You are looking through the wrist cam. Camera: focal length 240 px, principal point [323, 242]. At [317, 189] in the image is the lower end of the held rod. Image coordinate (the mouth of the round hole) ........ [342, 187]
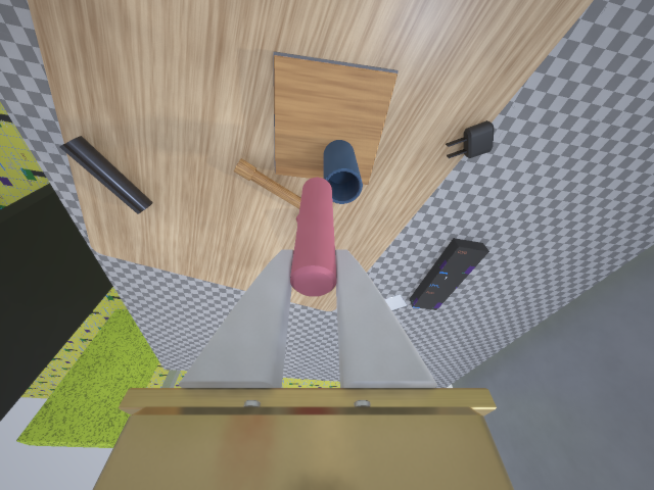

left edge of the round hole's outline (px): [326, 188]
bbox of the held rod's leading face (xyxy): [305, 178, 329, 200]
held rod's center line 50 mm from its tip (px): [315, 227]
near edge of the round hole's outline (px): [342, 171]
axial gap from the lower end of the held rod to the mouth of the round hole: 1.2 mm
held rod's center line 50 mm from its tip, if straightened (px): [315, 227]
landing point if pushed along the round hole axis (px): [317, 189]
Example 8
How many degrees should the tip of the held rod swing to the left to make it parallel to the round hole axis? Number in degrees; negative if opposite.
0
